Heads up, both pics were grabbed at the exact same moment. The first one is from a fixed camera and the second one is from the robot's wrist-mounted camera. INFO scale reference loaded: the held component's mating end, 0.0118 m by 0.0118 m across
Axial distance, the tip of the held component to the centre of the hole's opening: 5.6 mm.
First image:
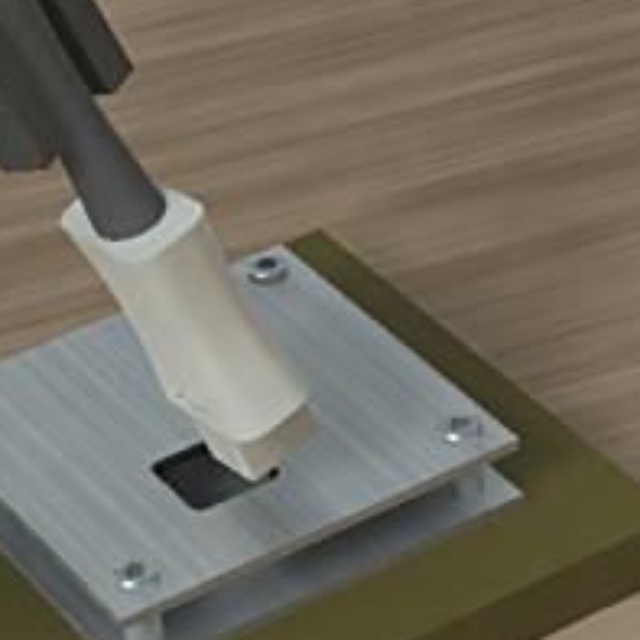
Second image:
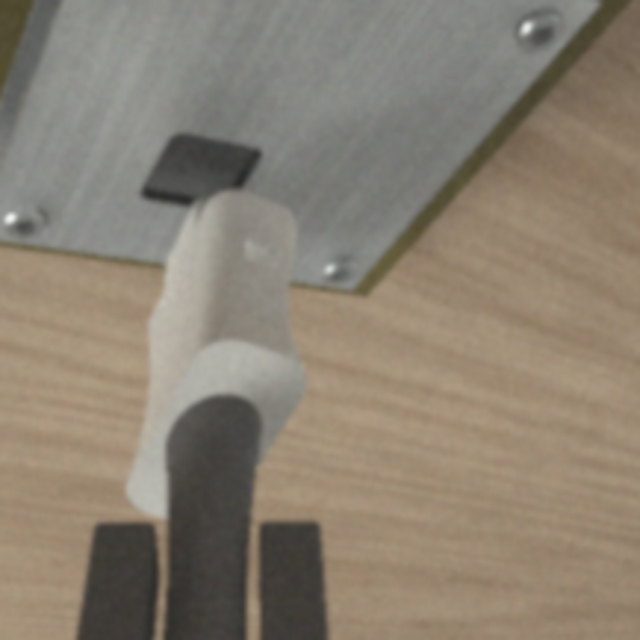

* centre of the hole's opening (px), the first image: (214, 470)
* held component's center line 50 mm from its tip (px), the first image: (85, 142)
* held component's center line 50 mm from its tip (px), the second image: (209, 525)
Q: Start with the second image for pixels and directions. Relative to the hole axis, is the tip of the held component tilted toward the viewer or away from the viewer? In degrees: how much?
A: away, 21 degrees
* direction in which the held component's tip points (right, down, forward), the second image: [-0.01, -0.60, 0.80]
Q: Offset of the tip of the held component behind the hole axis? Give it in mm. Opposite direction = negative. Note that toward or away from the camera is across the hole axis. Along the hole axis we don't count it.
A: +8
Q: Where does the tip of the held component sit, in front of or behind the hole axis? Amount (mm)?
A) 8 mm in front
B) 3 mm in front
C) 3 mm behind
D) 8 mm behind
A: D
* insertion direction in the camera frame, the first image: [0.10, 0.88, 0.46]
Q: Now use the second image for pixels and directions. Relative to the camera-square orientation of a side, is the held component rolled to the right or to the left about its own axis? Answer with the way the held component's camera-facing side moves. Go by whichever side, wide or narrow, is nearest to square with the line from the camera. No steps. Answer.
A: right
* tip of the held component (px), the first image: (268, 444)
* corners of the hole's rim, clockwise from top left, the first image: (152, 466), (230, 432), (276, 474), (198, 509)
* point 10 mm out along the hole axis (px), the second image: (212, 233)
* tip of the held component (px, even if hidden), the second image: (221, 243)
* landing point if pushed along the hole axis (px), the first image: (273, 479)
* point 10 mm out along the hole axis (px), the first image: (206, 407)
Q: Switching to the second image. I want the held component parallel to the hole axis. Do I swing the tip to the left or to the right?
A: left
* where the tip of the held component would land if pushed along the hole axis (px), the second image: (215, 211)
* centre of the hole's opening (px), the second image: (201, 174)
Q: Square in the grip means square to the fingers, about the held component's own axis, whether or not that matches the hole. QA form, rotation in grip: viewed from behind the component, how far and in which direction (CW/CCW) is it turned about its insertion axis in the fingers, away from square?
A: 25° CW
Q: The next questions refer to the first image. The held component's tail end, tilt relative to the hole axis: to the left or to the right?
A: left
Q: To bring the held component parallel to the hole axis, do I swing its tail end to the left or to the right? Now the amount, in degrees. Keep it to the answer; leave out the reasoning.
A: right, 21 degrees
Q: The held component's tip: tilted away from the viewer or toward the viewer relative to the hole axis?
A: toward
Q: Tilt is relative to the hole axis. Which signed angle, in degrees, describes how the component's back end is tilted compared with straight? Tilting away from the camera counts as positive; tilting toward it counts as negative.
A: +5°
